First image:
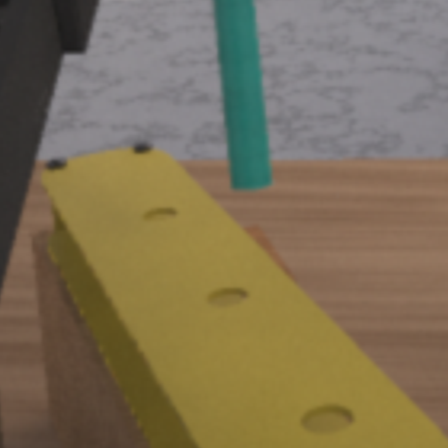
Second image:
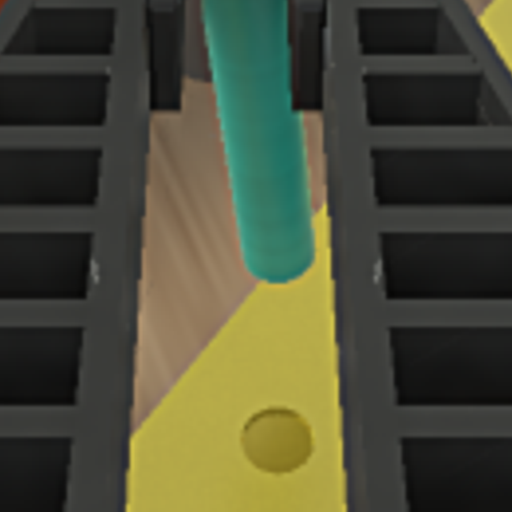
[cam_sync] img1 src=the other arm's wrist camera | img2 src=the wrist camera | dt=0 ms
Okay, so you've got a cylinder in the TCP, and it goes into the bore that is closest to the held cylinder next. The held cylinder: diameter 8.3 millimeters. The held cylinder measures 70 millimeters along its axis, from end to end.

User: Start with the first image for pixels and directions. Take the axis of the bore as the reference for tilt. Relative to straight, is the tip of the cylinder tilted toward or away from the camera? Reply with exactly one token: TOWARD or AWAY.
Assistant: TOWARD
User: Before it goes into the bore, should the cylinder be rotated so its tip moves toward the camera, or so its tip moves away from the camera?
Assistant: It should be rotated so its tip moves away from the camera.
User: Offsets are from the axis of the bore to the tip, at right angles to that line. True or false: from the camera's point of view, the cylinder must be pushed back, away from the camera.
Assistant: True
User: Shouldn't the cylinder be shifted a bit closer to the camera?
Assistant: No
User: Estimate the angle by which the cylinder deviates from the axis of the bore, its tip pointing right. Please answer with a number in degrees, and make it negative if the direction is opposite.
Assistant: 1
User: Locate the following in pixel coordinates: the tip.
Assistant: (252, 185)
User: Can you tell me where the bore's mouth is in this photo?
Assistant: (227, 296)
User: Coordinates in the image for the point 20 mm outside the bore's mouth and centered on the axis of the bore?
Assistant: (219, 202)
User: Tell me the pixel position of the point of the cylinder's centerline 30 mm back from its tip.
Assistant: (236, 33)
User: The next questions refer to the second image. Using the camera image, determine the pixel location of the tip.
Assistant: (279, 251)
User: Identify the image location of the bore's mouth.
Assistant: (277, 440)
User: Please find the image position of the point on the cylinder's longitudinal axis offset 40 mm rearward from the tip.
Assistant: (248, 17)
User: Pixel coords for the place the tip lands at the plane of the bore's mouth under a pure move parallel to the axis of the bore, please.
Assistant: (276, 377)
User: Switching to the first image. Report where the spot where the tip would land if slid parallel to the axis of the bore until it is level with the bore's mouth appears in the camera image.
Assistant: (261, 304)
